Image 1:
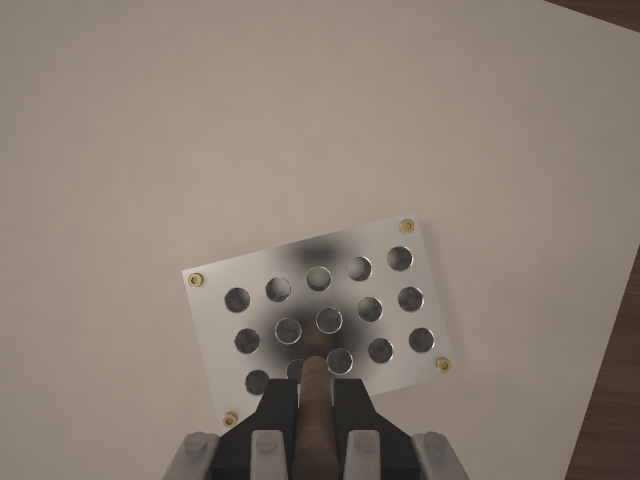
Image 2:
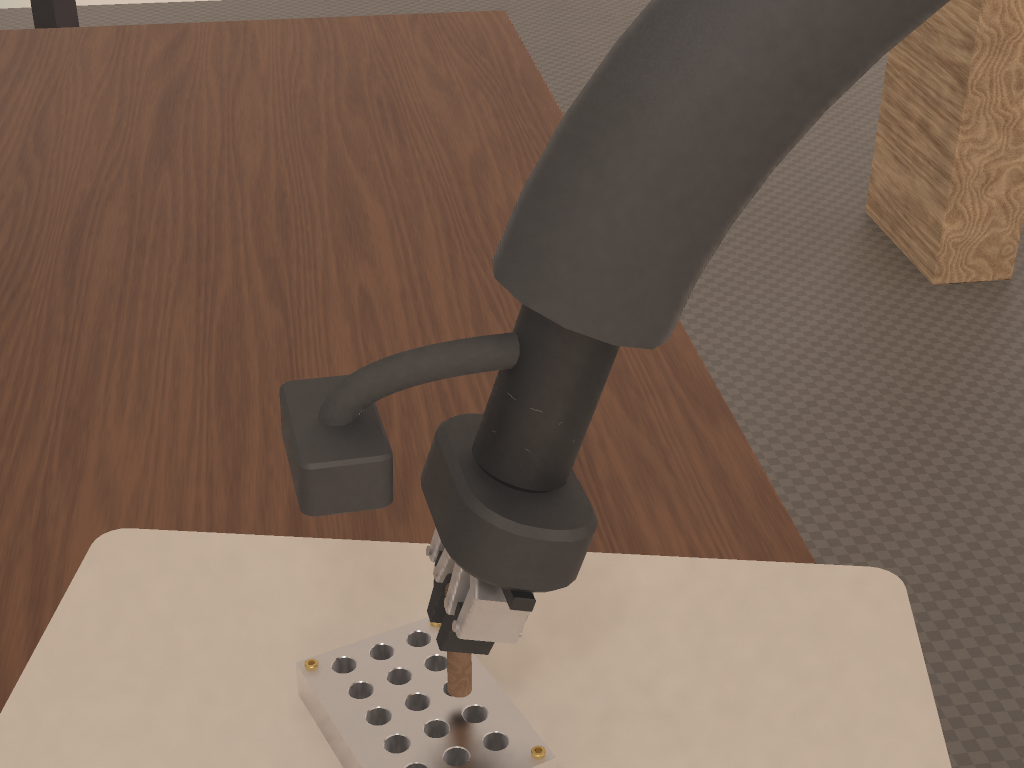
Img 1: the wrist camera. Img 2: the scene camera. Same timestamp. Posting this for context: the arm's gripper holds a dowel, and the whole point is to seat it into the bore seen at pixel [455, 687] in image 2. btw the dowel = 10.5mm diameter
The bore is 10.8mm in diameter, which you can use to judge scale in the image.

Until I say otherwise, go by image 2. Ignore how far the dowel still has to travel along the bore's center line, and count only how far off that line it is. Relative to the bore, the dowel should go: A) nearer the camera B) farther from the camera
B
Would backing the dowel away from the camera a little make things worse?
No
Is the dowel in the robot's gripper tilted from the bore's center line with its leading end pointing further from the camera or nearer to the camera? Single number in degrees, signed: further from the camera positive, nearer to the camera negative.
0
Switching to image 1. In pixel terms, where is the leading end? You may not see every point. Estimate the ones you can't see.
(315, 368)
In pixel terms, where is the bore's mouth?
(339, 361)
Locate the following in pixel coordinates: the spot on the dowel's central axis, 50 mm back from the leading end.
(315, 453)
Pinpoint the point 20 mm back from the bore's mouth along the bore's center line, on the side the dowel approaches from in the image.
(344, 382)
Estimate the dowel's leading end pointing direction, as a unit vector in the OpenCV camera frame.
[0.00, 0.02, 1.00]
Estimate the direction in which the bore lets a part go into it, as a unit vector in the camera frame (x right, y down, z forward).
[0.00, 0.02, 1.00]
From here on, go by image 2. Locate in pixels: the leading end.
(459, 689)
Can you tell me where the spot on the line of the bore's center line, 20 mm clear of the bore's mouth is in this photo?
(454, 652)
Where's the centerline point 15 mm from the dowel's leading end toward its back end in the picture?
(459, 662)
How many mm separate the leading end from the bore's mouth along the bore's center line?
8.5 mm
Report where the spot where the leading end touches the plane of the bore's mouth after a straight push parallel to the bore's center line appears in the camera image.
(459, 703)
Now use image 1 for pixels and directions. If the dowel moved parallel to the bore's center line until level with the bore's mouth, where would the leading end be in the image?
(315, 360)
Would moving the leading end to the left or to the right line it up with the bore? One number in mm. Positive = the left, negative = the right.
-10.4
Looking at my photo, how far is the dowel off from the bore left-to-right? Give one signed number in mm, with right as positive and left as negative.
-10.4 mm
